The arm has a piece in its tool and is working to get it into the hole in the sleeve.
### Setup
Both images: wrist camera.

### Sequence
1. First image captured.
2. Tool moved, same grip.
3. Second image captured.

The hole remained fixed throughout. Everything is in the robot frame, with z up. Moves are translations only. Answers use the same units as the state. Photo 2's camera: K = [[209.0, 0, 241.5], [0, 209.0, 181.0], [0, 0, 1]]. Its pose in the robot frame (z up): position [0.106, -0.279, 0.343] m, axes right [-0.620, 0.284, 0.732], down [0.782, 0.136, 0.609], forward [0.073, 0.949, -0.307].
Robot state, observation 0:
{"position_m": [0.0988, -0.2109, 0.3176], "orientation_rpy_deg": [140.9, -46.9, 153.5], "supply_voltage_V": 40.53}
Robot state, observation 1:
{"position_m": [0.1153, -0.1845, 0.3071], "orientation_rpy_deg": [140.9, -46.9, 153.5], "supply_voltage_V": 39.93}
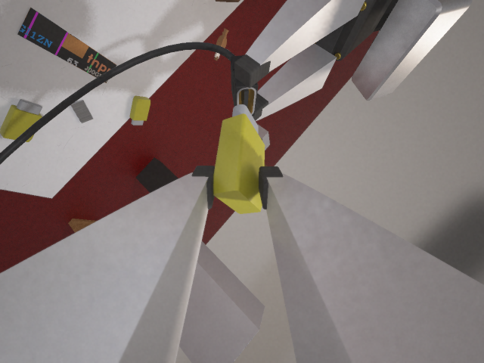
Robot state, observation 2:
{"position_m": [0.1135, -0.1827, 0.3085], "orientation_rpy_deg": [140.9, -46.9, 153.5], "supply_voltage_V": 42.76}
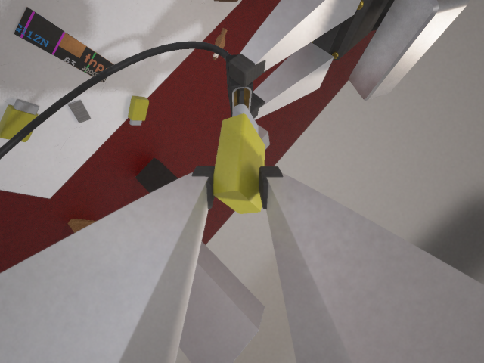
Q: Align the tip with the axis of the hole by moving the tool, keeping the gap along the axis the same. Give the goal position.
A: [0.1139, -0.1846, 0.3078]
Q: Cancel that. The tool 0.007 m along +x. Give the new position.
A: [0.1205, -0.1827, 0.3085]
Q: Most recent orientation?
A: [140.9, -46.9, 153.5]
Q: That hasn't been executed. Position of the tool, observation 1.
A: [0.1153, -0.1845, 0.3071]
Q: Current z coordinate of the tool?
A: 0.3085
